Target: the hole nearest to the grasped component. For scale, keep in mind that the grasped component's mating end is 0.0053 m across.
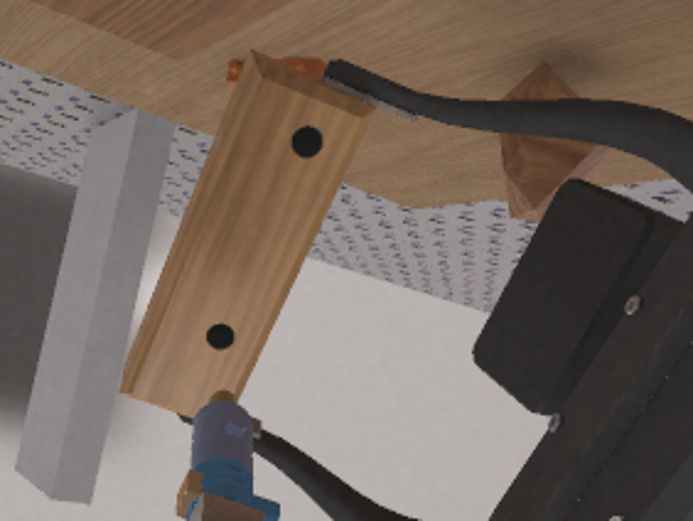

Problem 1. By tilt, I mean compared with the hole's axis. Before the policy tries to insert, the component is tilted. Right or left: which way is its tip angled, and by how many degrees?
Right, 2 degrees
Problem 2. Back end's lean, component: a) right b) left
b
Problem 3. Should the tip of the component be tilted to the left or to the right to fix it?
The tip should be tilted to the left.
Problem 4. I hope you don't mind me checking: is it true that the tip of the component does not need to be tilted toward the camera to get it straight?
Yes
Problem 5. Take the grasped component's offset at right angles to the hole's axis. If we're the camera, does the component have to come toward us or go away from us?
toward us
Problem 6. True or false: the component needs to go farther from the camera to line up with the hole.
False
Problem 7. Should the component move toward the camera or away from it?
toward
